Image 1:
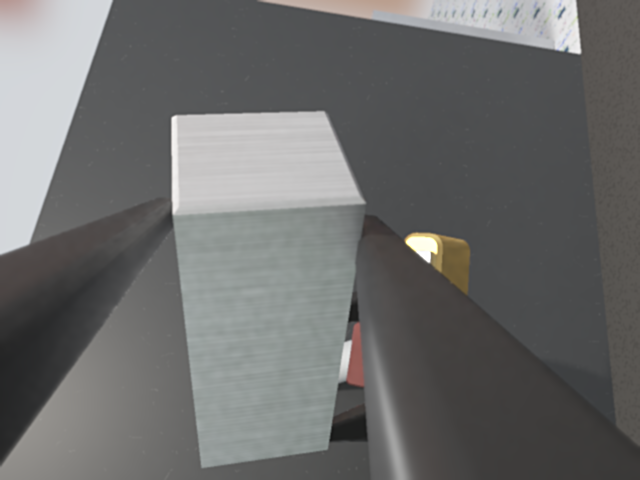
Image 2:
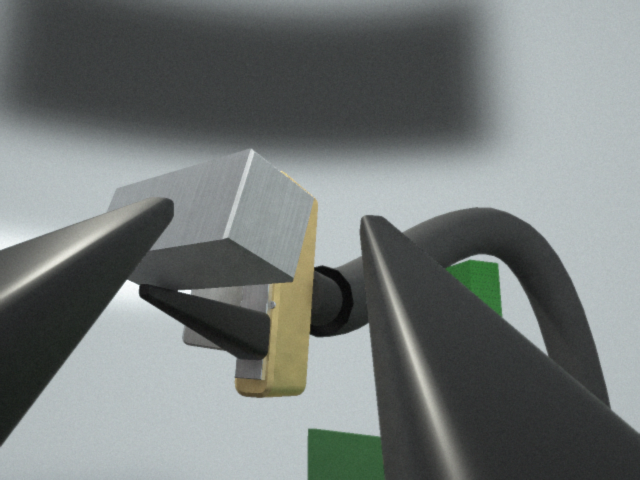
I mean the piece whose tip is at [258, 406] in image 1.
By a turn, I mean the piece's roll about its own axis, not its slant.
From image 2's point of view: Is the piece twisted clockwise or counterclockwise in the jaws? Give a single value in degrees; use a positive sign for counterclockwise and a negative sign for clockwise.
-14
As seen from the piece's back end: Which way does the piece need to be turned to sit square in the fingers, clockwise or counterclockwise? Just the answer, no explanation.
Clockwise
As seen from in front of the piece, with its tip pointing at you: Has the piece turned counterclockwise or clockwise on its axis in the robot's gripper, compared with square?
Clockwise
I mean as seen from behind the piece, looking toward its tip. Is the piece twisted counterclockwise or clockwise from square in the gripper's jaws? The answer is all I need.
Counterclockwise
